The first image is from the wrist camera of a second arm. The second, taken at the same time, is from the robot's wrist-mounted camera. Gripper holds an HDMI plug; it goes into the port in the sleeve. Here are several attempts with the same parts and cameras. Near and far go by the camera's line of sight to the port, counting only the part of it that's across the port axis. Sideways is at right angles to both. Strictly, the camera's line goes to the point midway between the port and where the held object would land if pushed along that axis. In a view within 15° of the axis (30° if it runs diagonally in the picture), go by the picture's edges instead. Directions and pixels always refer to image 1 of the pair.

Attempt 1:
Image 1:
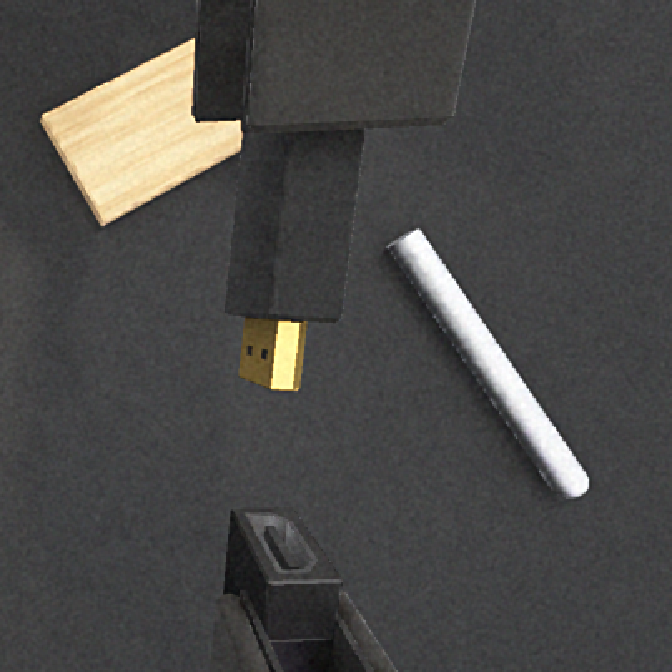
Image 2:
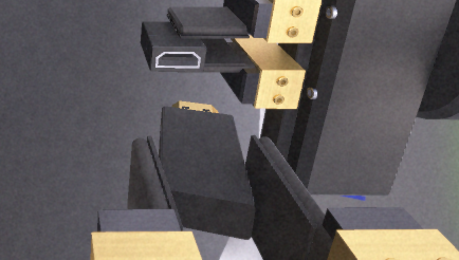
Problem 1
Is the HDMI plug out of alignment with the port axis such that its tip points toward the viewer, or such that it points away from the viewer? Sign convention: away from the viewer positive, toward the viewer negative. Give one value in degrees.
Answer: -14
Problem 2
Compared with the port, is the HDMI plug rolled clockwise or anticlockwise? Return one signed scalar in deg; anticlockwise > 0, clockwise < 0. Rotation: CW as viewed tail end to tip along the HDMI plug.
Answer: 0
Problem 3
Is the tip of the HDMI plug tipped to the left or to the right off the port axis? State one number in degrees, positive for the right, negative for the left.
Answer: 0

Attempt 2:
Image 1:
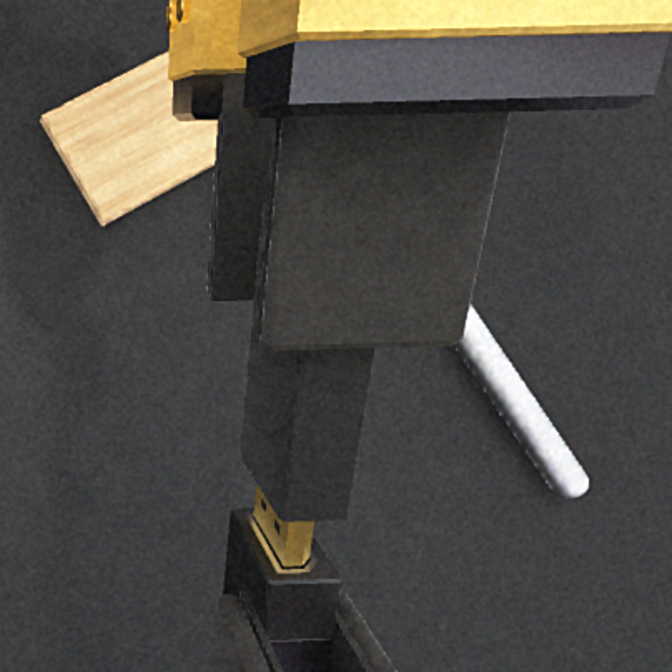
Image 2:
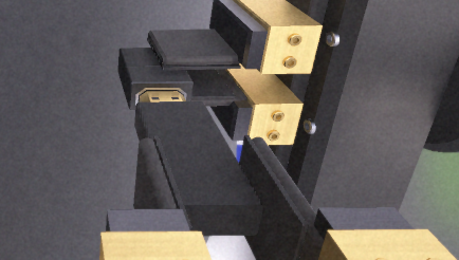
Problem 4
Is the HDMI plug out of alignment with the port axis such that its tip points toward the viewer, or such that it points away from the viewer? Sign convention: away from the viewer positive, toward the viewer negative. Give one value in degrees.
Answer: 0
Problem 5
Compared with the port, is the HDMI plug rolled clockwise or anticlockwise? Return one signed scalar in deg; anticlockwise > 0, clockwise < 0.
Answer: 0
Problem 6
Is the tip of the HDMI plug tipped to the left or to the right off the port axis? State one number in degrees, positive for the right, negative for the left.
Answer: 0

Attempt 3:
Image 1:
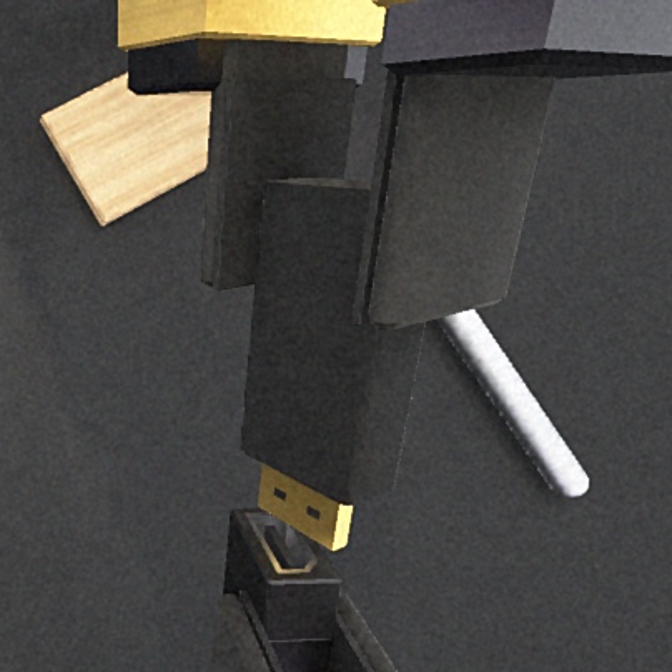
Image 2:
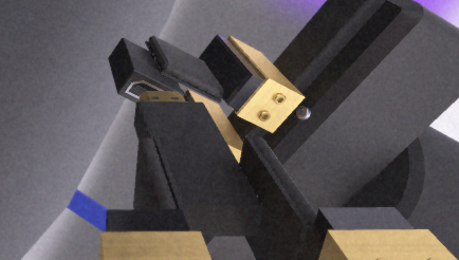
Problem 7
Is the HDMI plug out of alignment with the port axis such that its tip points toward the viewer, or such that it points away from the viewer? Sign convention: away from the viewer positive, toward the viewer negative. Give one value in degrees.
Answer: 0
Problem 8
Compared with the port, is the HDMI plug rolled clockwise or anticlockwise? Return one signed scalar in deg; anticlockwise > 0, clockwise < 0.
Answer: +28
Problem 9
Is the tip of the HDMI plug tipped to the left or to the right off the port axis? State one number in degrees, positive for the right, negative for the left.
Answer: 0

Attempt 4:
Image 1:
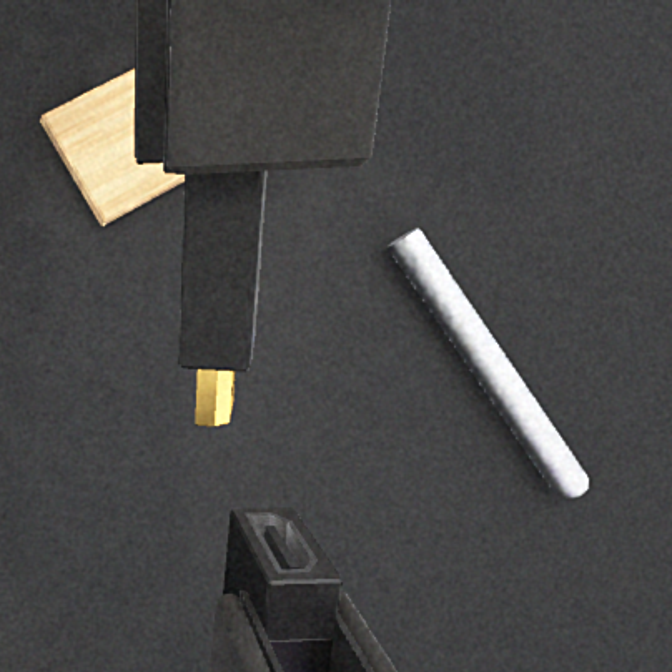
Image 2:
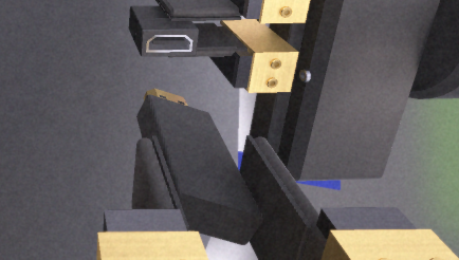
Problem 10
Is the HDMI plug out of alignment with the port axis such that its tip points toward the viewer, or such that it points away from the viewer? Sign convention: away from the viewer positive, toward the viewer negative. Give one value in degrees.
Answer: -2
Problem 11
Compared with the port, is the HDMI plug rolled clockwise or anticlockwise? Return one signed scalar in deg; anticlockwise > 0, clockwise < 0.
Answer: -19
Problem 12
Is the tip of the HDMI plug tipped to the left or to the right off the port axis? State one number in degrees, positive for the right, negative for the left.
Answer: +1

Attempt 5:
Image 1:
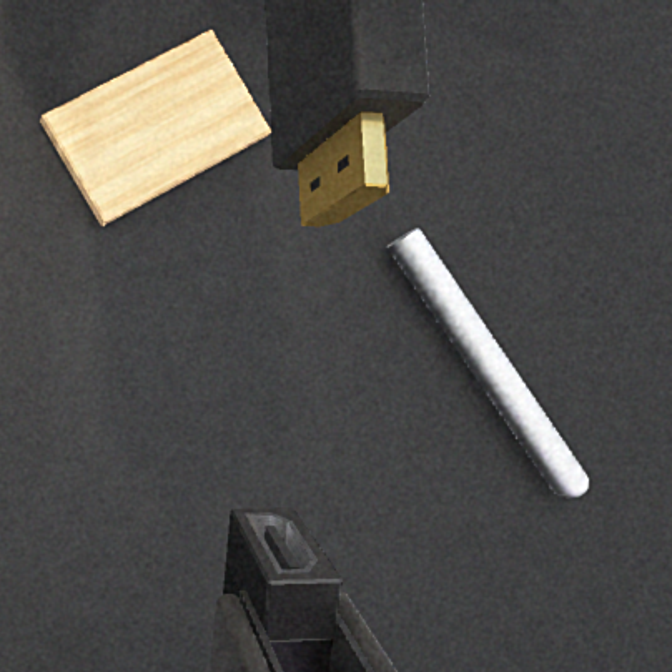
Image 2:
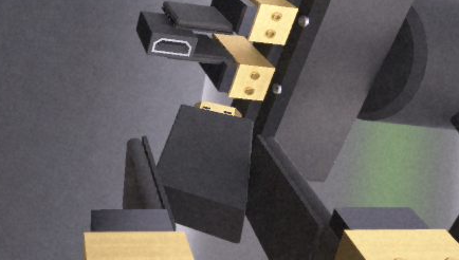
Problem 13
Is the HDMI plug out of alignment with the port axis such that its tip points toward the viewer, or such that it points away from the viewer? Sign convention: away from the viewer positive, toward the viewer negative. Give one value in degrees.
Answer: -25
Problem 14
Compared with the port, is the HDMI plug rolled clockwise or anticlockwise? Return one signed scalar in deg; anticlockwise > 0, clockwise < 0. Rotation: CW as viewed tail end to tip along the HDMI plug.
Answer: +9
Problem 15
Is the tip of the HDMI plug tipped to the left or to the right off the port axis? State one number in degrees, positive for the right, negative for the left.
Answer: +10
